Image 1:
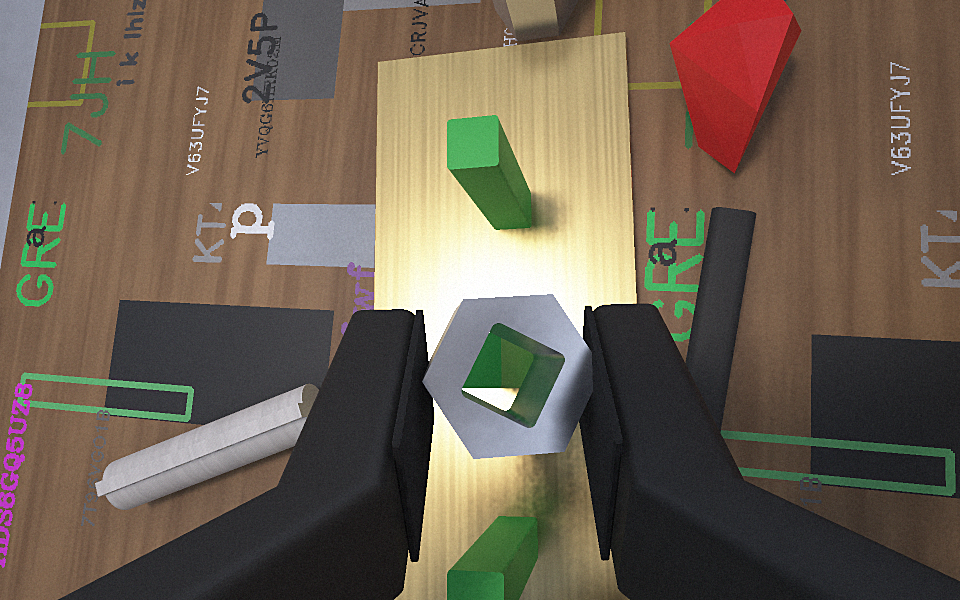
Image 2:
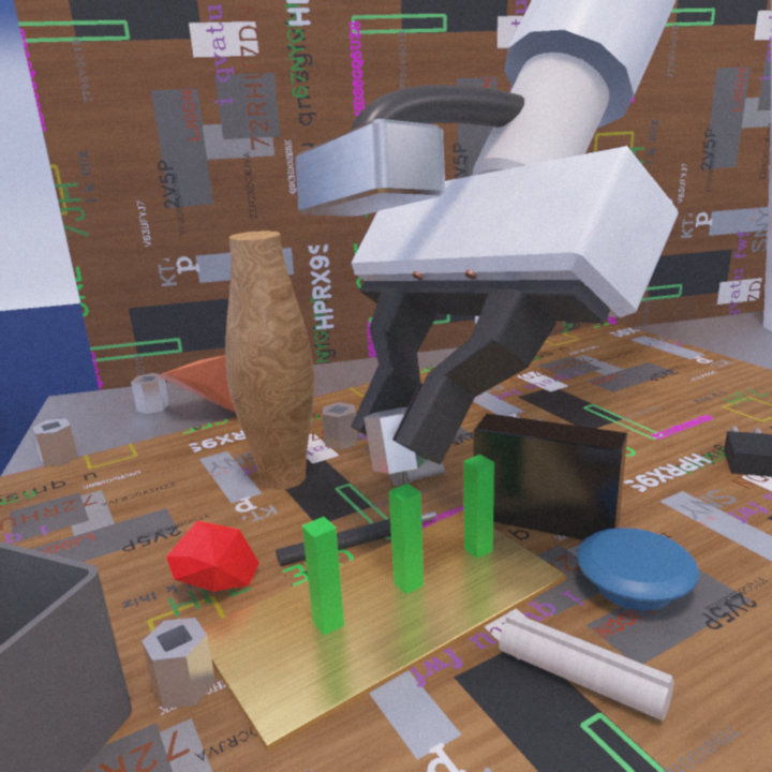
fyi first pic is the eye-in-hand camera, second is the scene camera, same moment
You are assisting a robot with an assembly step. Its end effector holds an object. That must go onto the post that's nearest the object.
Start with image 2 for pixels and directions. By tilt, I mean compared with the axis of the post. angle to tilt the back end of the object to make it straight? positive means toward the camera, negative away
+16°

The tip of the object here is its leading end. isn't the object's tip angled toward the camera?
yes

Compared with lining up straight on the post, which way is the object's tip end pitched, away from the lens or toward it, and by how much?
Toward the lens, 16°

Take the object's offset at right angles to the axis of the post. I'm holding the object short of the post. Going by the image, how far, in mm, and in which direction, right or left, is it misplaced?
1.4 mm, left

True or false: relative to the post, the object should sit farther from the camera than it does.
False

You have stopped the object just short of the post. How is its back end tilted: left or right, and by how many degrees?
Left, 7°

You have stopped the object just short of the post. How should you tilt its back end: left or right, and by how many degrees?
Right, 7°
